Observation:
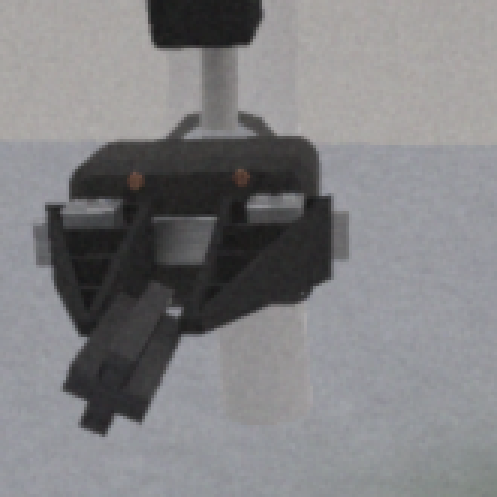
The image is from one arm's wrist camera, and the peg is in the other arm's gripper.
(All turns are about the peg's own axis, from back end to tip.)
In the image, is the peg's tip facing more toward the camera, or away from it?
toward

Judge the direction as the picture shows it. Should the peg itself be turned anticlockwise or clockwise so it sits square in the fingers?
anticlockwise
